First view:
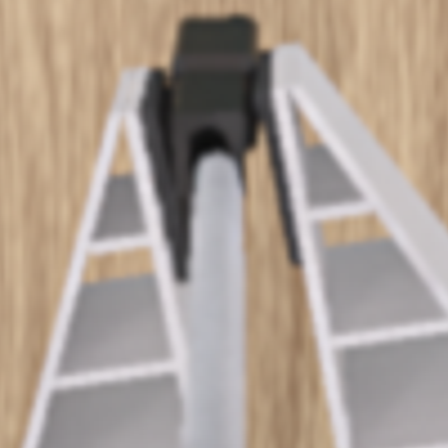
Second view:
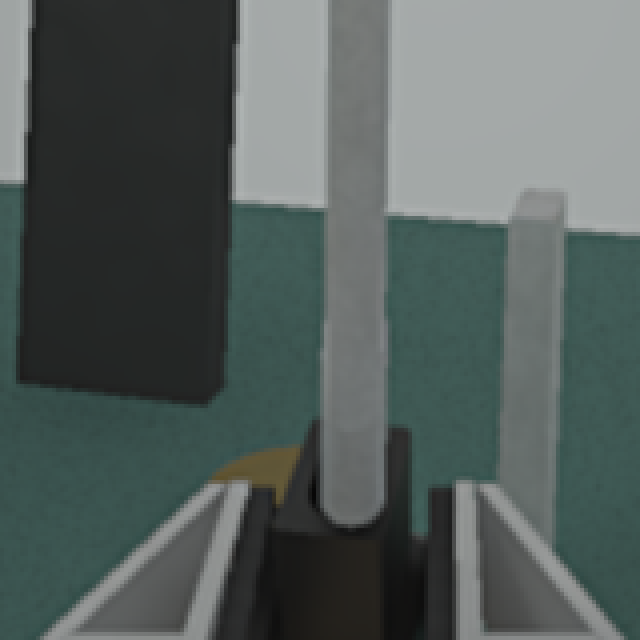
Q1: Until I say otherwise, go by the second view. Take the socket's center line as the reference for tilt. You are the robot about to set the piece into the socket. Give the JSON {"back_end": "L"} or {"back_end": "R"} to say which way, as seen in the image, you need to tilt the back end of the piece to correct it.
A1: {"back_end": "L"}
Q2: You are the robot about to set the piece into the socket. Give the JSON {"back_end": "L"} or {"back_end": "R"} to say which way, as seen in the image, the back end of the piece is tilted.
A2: {"back_end": "R"}
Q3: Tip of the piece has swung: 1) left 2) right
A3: 1
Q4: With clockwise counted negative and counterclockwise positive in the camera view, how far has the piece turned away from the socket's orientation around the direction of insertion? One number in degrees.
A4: +10.2°
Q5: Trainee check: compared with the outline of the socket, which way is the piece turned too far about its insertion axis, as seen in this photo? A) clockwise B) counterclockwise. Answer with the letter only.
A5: B
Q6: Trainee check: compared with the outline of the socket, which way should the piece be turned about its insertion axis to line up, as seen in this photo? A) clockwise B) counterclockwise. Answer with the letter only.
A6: A
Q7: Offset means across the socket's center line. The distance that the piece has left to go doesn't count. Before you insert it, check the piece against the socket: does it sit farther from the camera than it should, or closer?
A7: Closer
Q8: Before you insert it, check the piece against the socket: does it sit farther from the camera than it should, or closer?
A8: Closer
